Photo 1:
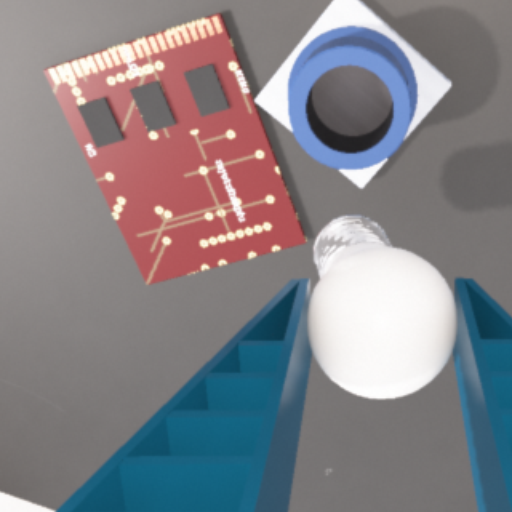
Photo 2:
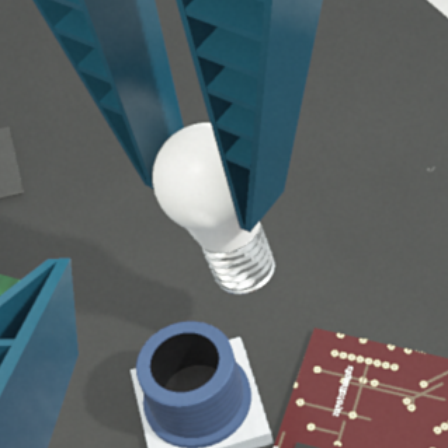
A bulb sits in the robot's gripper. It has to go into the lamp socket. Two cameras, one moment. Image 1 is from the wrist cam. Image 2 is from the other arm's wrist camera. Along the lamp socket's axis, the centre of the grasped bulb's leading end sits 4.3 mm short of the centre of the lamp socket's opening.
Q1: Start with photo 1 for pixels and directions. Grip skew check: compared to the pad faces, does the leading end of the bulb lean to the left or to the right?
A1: Left

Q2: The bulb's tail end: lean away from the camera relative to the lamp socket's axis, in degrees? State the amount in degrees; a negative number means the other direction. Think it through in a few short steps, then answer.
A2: Leading end at (350, 249)
30 mm back along its center line: (377, 310)
If it were straight, that would be at (345, 305)
The difference has a component of 2.3 px further from the camera
At about 4.88 px/mm, that's 2.3 / 4.88 = 0.5 mm
Its tail end leans asin(0.5 / 30) = 1° that way, so its leading end points nearer to the camera
=> 1

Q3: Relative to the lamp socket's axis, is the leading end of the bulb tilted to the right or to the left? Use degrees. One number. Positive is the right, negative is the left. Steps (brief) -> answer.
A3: Leading end at (350, 249)
30 mm back along its center line: (377, 310)
If it were straight, that would be at (345, 305)
The difference has a component of 32.4 px to the right
At about 5.36 px/mm, that's 32.4 / 5.36 = 6.0 mm
Its tail end leans asin(6.0 / 30) = 12° that way, so its leading end points to the left
=> -12

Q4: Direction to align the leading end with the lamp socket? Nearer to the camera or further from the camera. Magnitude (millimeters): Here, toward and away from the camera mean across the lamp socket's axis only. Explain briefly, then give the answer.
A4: Photo 1: leading end at (350, 249), lamp socket at (349, 110)
Photo 2: leading end at (246, 273), lamp socket at (184, 361)
Let g be the gap along the axis, d the offset away from photo 1's camera, and s the offset to the right in photo 1
s ≈ 3.9 mm
In photo 1 it looks 29.3 mm out along the axis: 0.19 g + 0.98 d - 0.06 s = 29.3
In photo 2 it looks 17.1 mm out along the axis: 0.55 g + 0.4 d + 0.73 s = 17.1
Solving: g = 4.7 mm, d = 29.2 mm
=> Nearer, 29.2 mm
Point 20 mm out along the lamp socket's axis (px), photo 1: (346, 130)
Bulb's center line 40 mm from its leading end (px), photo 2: (202, 162)
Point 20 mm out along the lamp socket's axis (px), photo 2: (169, 319)
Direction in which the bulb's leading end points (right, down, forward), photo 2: [0.25, 0.69, 0.68]
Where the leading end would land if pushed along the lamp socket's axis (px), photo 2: (248, 282)
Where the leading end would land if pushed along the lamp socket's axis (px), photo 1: (351, 242)
